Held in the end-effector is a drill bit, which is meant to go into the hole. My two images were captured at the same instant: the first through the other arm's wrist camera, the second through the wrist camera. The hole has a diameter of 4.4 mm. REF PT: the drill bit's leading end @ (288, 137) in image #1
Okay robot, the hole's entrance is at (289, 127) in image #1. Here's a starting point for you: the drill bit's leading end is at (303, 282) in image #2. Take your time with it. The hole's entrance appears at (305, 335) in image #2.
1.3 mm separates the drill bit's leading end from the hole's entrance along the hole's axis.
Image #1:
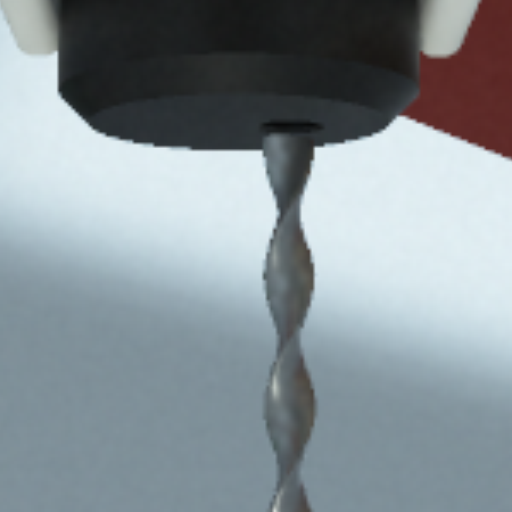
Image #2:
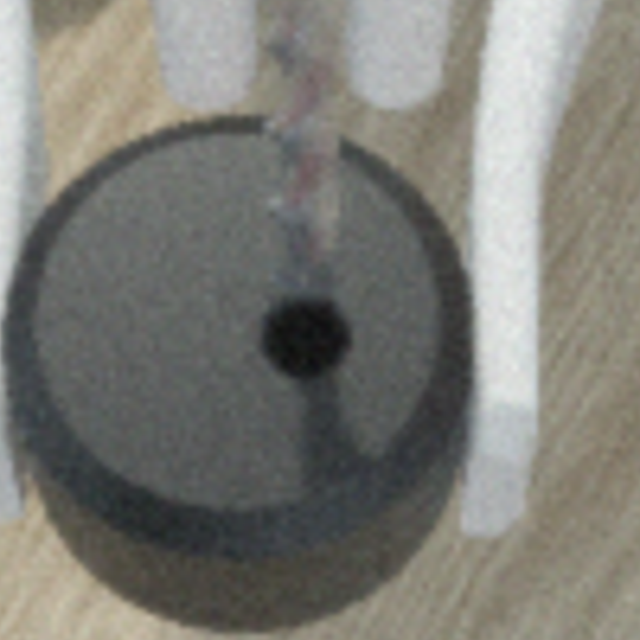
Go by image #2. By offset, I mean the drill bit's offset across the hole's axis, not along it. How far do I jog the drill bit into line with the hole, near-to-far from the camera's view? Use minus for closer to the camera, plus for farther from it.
-2.6 mm
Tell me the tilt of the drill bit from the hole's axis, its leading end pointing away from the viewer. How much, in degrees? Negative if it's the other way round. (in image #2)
0
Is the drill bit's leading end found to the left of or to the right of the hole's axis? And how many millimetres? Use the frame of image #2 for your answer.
left, 0.1 mm
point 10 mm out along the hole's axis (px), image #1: (290, 261)
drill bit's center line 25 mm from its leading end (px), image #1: (289, 486)
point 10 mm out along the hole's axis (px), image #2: (304, 264)
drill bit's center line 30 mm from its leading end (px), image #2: (301, 26)
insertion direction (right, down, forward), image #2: [0.04, 0.31, 0.95]
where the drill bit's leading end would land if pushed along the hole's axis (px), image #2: (303, 290)
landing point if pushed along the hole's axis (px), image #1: (288, 120)
